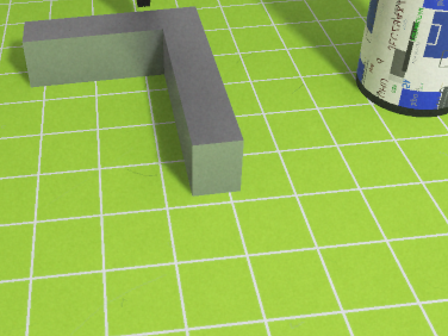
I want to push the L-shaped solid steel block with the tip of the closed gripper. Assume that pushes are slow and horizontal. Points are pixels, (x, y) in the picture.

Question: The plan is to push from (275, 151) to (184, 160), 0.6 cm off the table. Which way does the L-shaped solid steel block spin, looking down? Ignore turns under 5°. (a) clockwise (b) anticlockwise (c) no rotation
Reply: a
